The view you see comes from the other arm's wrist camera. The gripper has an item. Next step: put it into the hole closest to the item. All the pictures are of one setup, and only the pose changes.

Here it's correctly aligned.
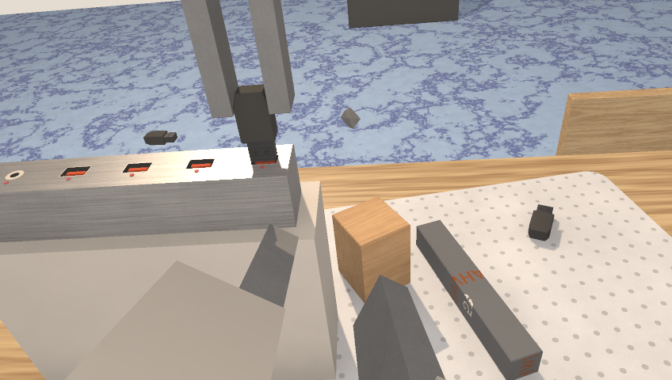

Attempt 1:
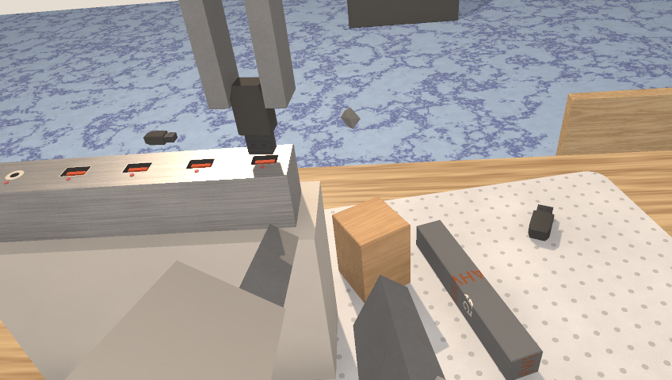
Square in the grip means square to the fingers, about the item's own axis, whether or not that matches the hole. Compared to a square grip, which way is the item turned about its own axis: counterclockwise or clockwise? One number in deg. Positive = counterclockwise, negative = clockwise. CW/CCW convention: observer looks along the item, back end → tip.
-1
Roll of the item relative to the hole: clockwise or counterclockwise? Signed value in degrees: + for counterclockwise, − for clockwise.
-8
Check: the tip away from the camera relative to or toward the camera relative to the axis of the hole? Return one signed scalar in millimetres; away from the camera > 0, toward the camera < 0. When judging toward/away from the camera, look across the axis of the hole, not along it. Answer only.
0.0
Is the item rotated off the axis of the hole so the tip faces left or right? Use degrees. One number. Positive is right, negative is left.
0
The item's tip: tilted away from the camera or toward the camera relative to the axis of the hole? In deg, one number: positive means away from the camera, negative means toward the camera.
+2

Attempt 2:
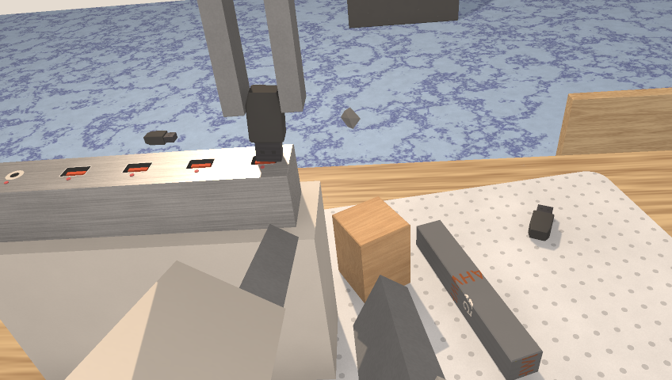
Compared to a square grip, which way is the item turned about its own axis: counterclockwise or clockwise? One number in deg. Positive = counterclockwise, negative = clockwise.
0
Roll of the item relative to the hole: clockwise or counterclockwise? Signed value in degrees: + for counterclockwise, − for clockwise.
0
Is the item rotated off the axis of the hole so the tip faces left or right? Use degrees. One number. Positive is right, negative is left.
-5

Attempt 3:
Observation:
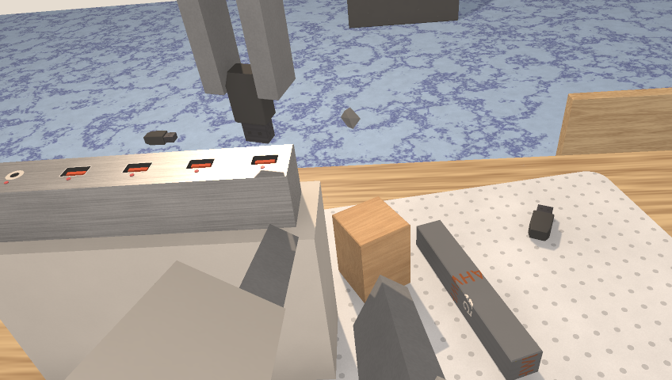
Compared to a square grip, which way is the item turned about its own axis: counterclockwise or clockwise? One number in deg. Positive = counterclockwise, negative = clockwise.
0
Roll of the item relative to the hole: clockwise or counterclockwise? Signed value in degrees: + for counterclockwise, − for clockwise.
-17
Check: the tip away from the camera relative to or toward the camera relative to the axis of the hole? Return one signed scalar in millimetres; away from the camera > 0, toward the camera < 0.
-0.2
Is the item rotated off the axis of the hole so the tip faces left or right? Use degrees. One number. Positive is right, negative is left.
+1
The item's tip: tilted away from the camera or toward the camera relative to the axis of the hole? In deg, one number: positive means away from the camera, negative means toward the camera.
+5

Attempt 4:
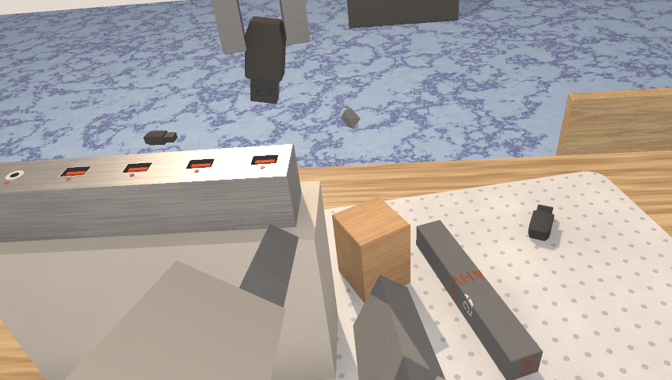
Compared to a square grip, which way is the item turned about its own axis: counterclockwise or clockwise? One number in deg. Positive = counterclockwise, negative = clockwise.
-13
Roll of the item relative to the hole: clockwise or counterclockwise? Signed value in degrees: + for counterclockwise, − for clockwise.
-2
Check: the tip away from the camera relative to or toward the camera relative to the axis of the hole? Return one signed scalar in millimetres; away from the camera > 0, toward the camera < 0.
+4.4
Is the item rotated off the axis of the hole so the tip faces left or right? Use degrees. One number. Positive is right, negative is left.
-11

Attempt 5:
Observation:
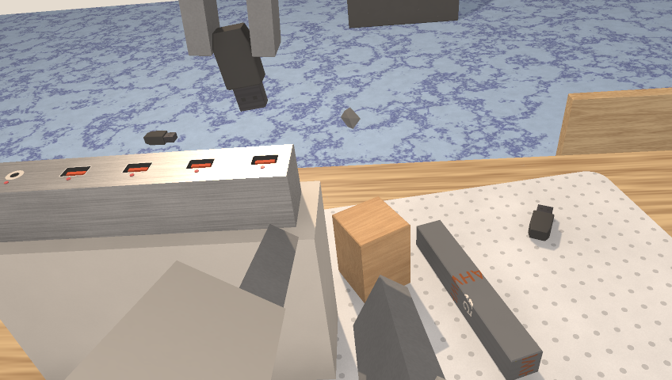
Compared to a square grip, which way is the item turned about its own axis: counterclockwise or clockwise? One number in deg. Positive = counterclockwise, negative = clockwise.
0
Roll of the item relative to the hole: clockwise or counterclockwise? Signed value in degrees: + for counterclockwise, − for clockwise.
0
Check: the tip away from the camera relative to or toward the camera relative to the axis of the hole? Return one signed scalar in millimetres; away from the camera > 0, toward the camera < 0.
+1.5
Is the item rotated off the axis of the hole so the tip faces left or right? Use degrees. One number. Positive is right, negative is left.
+6
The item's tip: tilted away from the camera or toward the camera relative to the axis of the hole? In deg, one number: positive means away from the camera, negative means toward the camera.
-2

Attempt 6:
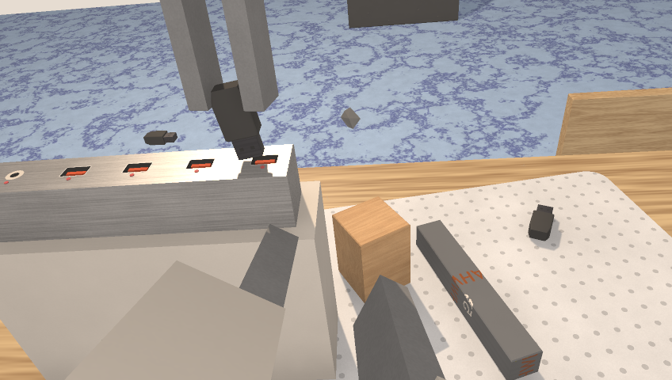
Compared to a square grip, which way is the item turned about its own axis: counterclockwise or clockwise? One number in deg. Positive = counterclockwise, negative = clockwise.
+13
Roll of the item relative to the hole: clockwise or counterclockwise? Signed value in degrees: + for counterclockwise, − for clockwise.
+2
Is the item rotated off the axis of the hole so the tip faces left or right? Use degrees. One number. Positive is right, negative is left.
+7
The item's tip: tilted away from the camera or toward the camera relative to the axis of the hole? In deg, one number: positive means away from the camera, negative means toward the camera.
-4

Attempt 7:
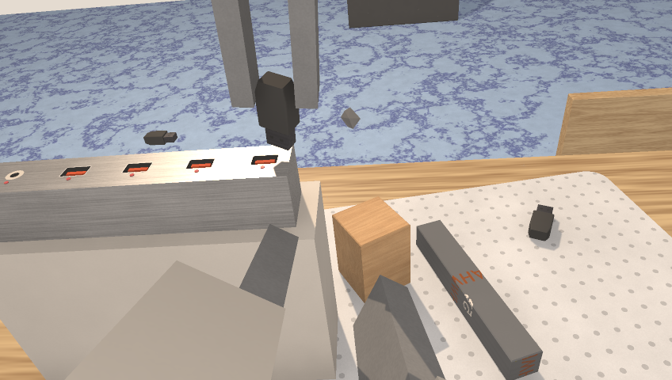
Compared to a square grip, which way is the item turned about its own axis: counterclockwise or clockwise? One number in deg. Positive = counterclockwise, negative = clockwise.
-25
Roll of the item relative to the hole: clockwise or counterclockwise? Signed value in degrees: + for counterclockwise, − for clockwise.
-25
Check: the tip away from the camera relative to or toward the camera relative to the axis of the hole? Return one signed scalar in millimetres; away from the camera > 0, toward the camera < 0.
+0.1
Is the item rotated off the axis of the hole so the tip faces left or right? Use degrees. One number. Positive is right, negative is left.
-3
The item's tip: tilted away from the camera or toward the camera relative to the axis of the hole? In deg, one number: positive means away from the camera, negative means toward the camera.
+13
